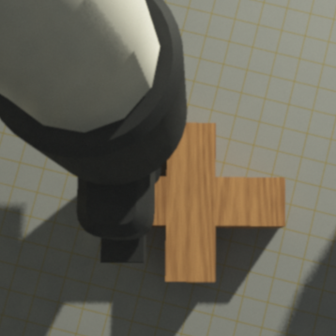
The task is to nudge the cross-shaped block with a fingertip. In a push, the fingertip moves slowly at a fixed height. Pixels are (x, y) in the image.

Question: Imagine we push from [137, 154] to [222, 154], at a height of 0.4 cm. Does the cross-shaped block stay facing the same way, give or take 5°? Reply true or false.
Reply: false
